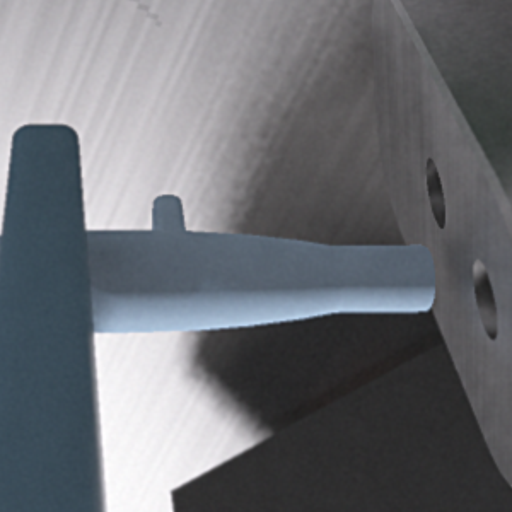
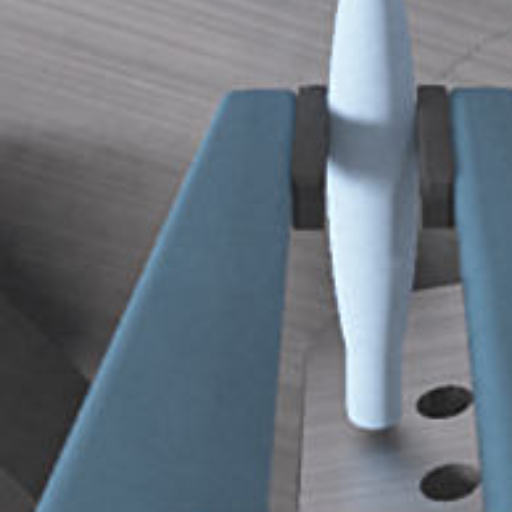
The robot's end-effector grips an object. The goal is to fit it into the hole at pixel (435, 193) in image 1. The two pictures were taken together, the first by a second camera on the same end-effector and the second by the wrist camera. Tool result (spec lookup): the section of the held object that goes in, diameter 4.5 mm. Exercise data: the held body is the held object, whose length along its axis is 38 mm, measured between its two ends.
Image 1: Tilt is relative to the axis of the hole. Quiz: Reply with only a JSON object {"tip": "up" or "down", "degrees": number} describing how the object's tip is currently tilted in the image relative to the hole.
{"tip": "down", "degrees": 8}
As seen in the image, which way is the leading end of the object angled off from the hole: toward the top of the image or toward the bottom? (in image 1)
bottom
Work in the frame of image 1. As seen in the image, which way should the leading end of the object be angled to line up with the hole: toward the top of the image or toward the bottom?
top
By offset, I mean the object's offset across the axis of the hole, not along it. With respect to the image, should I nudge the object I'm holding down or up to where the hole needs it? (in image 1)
up
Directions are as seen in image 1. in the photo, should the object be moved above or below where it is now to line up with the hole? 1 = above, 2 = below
1
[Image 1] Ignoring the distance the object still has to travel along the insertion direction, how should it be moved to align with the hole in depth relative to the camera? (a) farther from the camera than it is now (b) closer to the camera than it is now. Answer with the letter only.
b
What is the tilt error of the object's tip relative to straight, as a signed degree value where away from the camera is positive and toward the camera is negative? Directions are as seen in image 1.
+6°
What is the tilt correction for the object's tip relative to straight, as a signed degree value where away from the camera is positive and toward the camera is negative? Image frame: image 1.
-6°
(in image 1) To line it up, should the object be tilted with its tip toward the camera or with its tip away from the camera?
Tilt it 6° with its tip toward the camera.
